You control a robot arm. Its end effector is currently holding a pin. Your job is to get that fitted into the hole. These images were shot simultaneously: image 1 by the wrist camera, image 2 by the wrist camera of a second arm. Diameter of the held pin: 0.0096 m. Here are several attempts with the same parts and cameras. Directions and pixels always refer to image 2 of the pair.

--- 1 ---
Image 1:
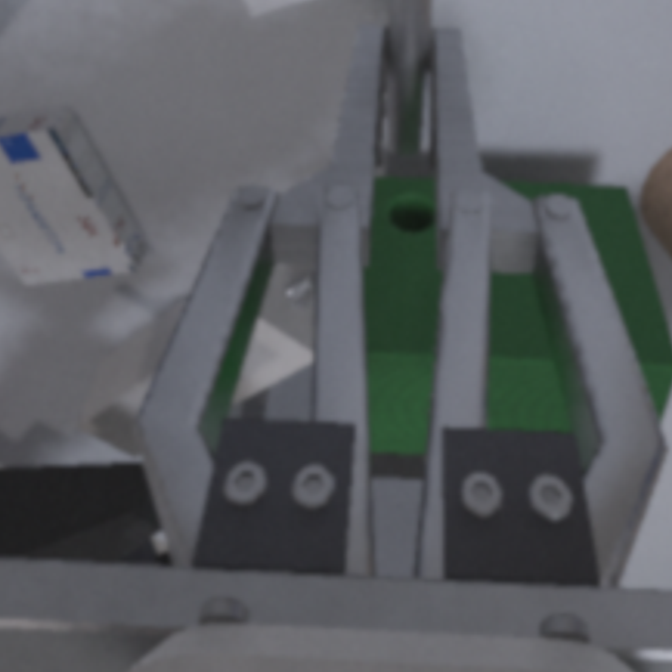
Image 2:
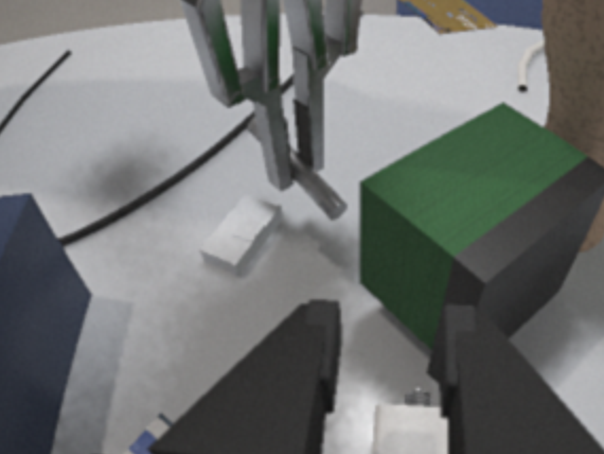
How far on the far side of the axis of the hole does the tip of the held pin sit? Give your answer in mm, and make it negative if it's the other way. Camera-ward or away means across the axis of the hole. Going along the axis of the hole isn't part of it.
-1.4
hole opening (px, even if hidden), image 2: (386, 244)
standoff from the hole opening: 25.8 mm

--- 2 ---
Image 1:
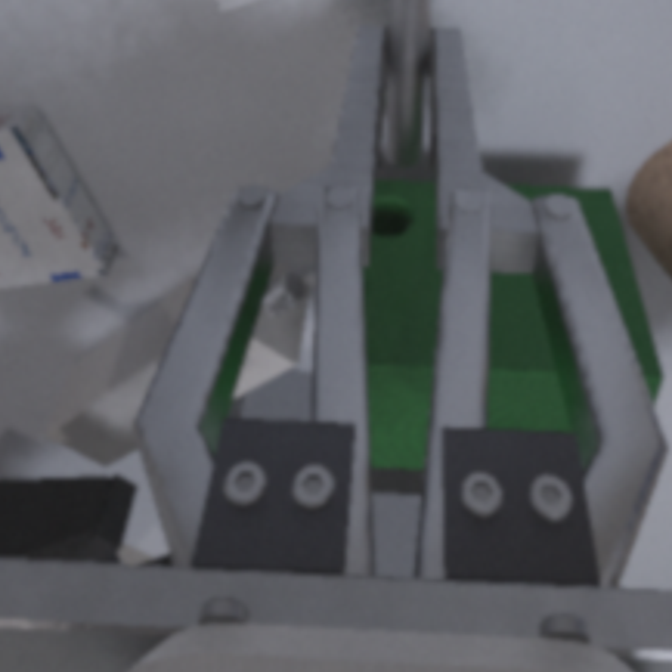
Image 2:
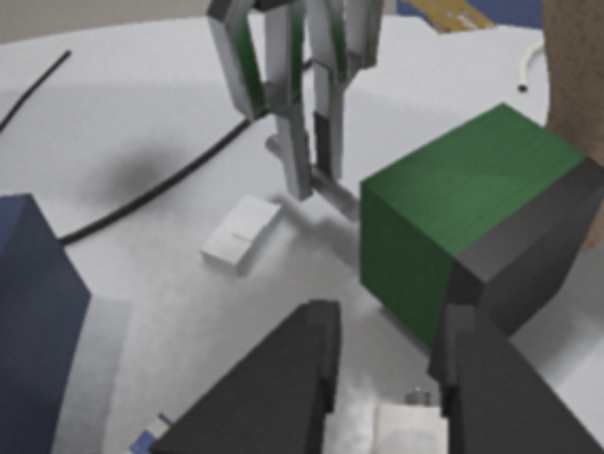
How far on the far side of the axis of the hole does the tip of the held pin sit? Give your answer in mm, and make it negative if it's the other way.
3.3
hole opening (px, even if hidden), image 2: (386, 244)
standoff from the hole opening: 20.9 mm
